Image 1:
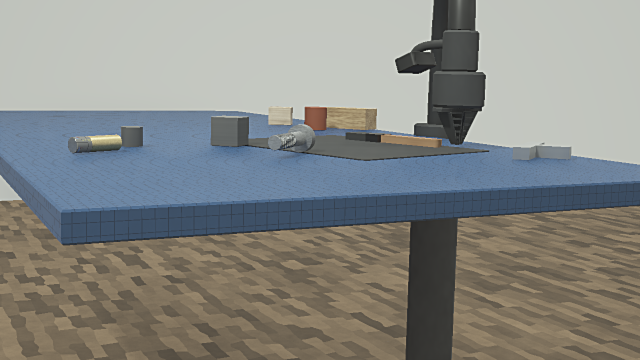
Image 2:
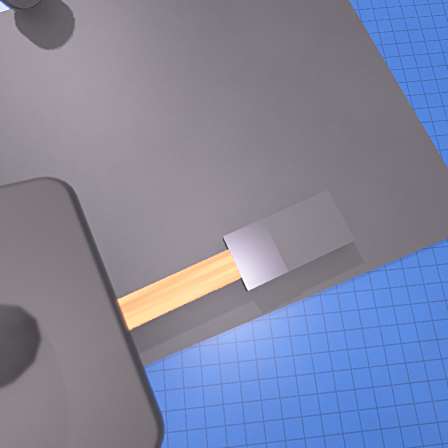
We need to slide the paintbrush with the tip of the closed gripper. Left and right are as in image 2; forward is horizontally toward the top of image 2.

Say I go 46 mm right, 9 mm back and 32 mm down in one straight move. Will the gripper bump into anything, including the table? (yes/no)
yes
